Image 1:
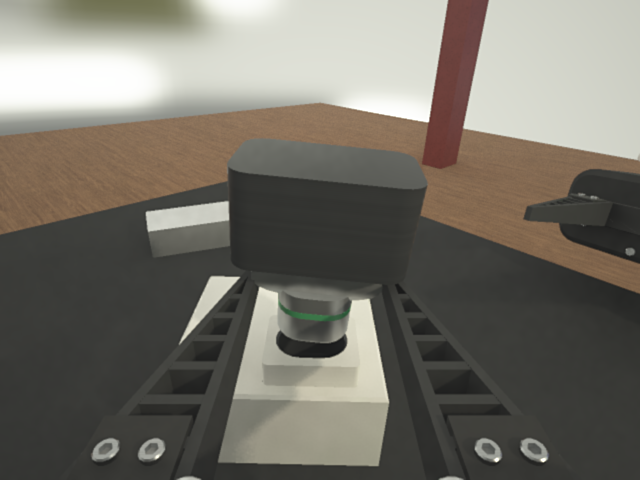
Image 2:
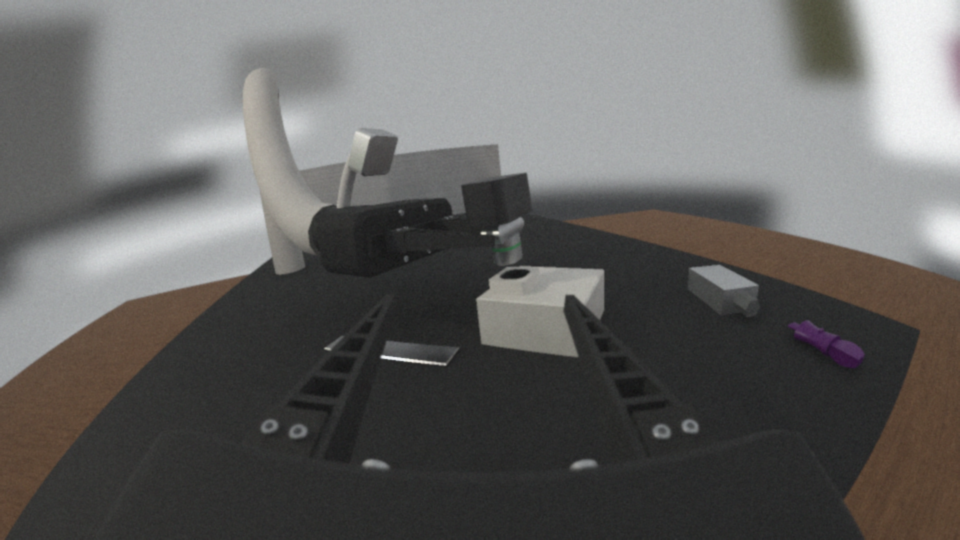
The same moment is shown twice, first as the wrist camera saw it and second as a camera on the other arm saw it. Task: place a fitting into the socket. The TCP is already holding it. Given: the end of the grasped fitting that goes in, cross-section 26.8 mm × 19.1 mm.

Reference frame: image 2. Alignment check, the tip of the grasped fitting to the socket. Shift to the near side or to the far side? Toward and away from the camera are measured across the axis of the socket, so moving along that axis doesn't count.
Near side
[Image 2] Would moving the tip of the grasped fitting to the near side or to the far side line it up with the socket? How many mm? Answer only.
Near side, 1.8 mm
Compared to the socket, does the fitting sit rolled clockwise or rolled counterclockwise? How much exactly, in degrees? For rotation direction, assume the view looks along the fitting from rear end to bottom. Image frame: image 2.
Clockwise, 2.9 degrees
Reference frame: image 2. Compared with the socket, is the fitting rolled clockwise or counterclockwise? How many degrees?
Clockwise, 2.9 degrees
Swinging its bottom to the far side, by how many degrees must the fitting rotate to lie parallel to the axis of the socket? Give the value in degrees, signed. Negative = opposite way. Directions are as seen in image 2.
-1.4
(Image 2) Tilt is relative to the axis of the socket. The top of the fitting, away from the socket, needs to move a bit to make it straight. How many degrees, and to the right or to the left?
3.8° to the right
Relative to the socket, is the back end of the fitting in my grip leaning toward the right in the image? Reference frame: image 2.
No
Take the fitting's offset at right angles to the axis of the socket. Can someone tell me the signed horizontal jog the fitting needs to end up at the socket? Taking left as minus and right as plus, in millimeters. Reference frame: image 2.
+4.1 mm
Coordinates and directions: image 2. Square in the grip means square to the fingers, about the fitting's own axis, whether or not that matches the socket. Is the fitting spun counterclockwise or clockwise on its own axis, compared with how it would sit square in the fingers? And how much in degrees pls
Clockwise, 3.1 degrees
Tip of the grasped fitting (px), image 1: [312, 324]
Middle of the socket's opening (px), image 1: [311, 338]
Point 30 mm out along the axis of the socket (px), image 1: [313, 276]
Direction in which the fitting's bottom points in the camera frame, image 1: [-0.08, 0.86, 0.50]
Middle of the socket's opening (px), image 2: [515, 273]
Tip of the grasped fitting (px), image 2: [508, 260]
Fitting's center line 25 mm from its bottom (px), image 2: [503, 229]
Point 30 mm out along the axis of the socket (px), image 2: [512, 236]
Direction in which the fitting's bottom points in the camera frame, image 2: [0.17, 0.94, 0.29]
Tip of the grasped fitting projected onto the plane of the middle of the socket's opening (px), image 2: [509, 273]
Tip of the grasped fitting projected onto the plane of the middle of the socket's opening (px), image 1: [311, 346]
